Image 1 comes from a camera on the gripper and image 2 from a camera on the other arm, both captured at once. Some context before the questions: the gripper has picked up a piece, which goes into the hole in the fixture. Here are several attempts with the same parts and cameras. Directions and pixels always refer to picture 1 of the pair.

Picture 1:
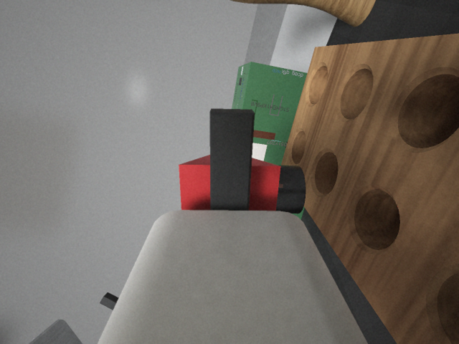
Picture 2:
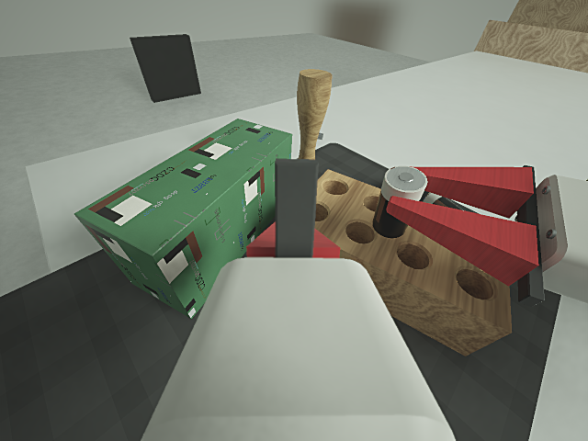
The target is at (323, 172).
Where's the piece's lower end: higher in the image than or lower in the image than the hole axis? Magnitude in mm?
lower, 11.3 mm
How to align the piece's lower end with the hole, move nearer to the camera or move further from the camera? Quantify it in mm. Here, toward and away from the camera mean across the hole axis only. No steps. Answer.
further, 16.2 mm
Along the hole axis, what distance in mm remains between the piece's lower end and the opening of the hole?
22.7 mm

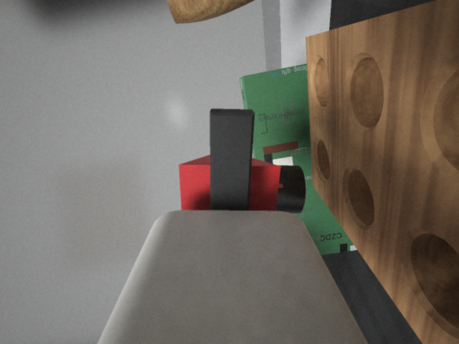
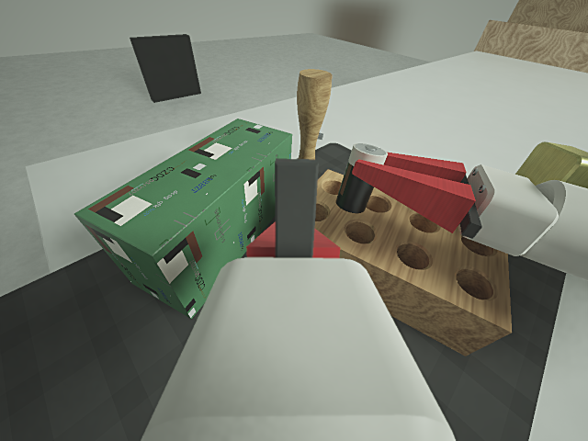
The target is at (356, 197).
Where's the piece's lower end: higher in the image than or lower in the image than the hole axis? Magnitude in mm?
higher, 8.7 mm
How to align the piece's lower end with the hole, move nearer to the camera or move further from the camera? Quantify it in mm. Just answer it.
nearer, 13.5 mm
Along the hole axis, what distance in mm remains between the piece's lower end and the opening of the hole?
23.4 mm

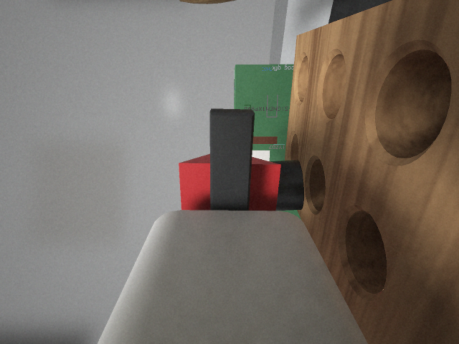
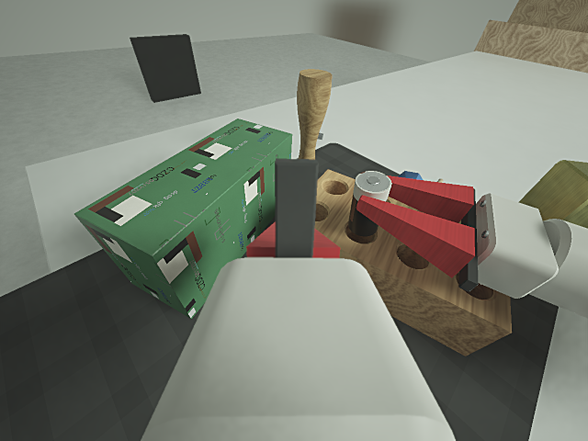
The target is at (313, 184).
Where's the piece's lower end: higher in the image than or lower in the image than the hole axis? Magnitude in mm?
higher, 0.2 mm
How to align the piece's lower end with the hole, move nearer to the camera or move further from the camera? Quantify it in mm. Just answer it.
nearer, 0.1 mm
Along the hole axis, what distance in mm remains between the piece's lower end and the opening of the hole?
7.4 mm

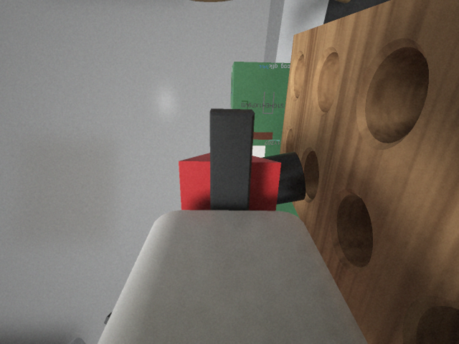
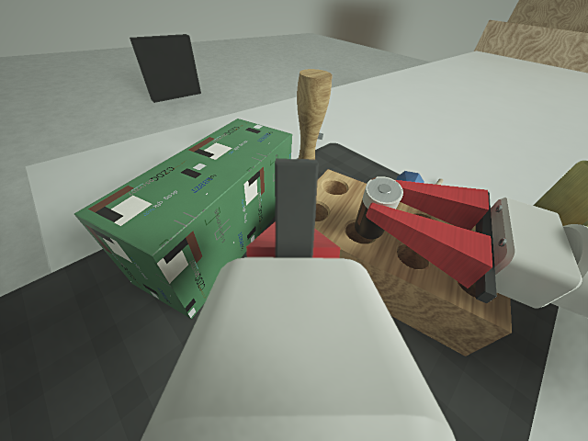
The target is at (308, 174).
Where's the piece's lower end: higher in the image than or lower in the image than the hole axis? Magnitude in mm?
lower, 0.5 mm
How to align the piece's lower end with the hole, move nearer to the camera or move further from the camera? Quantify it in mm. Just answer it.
further, 5.7 mm
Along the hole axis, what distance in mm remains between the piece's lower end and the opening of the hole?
7.1 mm
